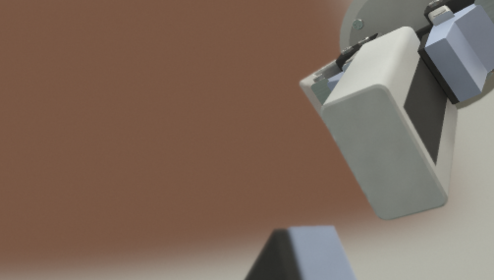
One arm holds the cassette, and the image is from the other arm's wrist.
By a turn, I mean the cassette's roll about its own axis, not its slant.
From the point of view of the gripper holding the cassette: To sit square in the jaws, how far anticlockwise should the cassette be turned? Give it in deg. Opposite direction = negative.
-4.4
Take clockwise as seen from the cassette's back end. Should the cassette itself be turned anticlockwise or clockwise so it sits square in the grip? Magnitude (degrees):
4.4° clockwise
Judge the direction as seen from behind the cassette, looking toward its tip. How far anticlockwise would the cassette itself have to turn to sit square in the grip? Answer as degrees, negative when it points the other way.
-4.4
